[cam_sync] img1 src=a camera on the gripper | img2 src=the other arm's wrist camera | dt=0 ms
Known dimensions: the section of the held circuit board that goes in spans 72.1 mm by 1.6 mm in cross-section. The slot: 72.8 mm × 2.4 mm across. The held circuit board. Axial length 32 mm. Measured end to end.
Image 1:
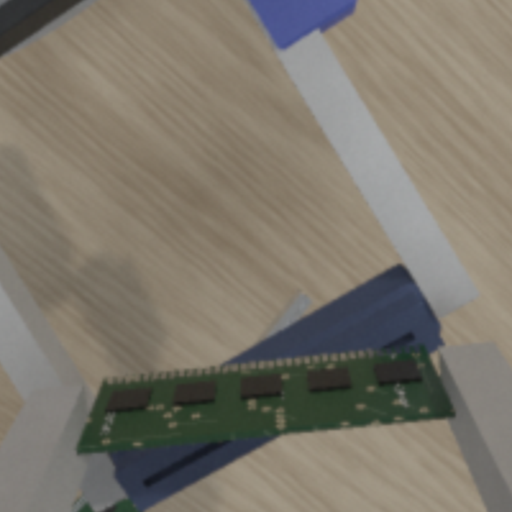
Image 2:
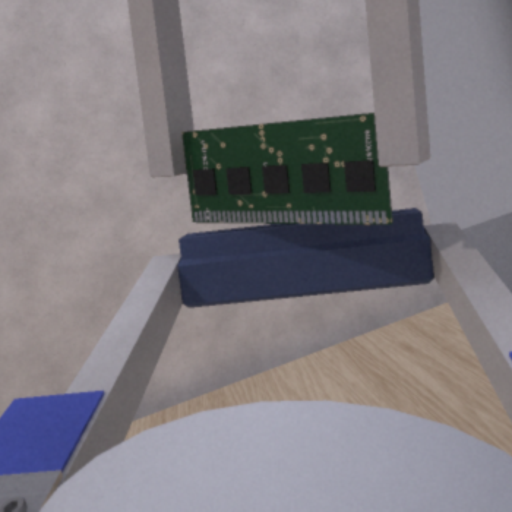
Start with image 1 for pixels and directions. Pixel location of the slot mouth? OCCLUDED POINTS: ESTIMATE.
x=275, y=412

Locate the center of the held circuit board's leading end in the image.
x=262, y=364

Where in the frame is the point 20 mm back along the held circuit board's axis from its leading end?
x=262, y=404

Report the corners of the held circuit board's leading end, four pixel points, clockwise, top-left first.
x=110, y=376, x=417, y=344, x=418, y=351, x=111, y=383

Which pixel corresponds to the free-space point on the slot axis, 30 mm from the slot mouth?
x=286, y=486

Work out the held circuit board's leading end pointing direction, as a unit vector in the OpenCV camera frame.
[0.05, -0.27, 0.96]

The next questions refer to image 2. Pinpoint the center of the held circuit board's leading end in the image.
x=282, y=223

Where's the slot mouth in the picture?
x=298, y=223

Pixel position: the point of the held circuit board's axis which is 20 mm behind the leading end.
x=276, y=161

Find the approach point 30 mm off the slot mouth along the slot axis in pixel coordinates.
x=287, y=137

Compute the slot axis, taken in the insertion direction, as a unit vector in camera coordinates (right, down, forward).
[0.12, 0.99, 0.03]

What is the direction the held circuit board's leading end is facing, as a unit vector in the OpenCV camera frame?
[0.10, 0.99, 0.10]

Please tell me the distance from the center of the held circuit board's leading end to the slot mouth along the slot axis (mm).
3 mm

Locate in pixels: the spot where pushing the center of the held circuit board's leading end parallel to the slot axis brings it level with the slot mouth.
x=283, y=230

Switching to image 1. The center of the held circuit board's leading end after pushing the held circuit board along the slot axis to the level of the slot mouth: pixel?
x=261, y=359

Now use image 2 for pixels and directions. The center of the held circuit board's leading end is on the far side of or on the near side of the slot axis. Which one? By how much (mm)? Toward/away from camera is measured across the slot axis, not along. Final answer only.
near side, 13 mm

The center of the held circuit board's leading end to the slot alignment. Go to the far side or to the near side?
far side

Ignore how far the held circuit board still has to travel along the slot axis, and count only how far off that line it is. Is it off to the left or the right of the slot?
left

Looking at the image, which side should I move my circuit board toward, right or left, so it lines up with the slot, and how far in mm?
Right, 5 mm

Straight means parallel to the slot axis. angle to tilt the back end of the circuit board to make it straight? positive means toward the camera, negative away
-4°

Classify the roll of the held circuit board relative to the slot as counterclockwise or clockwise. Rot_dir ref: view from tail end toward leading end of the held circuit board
clockwise
